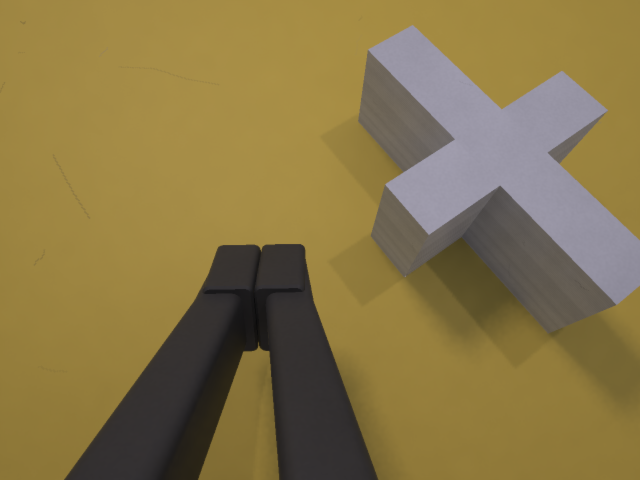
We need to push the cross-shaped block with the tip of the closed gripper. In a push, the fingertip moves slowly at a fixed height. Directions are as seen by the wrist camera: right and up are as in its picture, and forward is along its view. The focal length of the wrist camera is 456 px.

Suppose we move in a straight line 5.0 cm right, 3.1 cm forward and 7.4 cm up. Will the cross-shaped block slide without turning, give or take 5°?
No

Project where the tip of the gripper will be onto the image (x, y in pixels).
[435, 29]

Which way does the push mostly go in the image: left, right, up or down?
up

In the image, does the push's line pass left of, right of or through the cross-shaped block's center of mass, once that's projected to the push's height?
Left of it

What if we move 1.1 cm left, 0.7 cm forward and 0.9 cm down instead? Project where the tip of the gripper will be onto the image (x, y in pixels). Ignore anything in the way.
[224, 307]
